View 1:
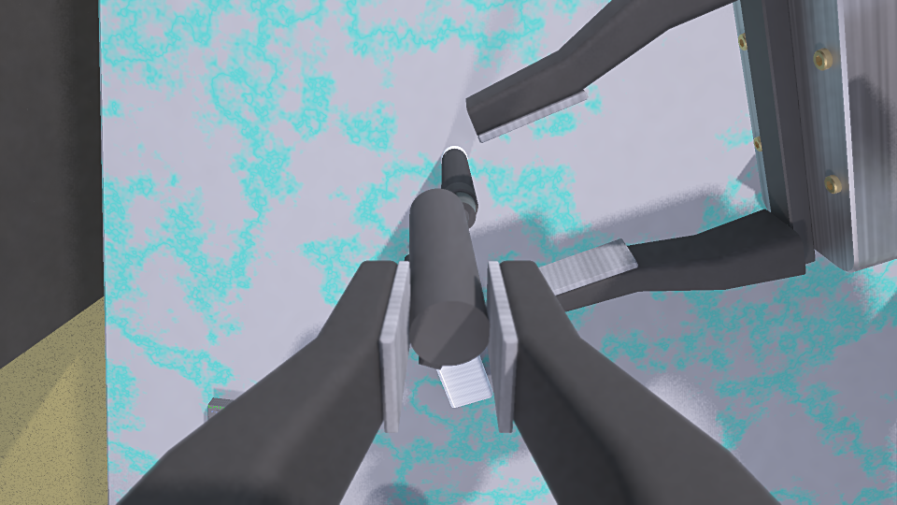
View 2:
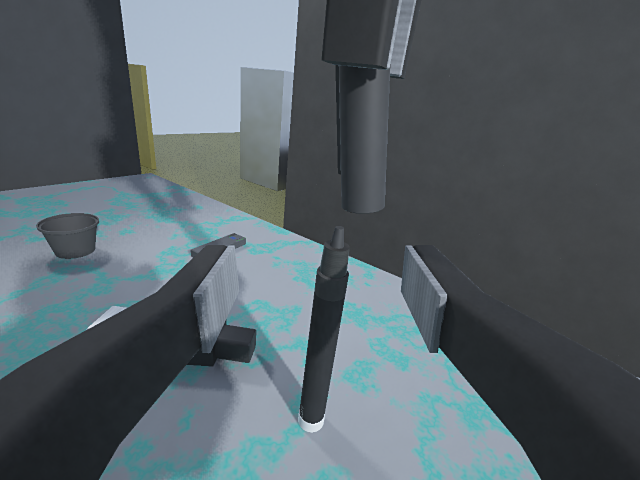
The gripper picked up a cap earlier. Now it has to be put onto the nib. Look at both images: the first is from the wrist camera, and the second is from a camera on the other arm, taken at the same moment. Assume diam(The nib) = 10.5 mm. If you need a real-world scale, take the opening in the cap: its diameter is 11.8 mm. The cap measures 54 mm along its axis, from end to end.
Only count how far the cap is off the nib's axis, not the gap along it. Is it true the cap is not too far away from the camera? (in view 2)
No

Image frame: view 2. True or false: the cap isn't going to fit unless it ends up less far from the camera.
True

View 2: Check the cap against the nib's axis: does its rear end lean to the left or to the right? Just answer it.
left

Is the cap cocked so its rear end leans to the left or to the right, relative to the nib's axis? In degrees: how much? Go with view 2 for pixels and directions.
9 degrees left
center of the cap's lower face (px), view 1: (437, 213)
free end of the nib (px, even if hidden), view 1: (461, 223)
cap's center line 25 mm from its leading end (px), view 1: (442, 258)
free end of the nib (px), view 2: (339, 227)
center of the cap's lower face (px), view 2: (362, 206)
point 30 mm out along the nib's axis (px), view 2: (352, 141)
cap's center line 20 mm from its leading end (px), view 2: (363, 149)
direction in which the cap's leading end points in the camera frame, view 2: [0.05, 0.91, 0.41]
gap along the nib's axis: 7.2 mm
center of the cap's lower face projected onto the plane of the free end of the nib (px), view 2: (359, 225)
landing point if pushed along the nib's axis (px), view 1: (437, 206)

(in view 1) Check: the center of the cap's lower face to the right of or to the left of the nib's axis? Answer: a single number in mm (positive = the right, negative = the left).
-6.9

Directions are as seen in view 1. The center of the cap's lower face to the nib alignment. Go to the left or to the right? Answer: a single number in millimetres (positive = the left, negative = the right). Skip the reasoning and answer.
-6.9

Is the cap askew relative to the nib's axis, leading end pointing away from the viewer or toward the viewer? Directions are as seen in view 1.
toward

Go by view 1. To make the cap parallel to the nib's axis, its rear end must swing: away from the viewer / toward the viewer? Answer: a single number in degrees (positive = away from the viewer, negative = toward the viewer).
-9
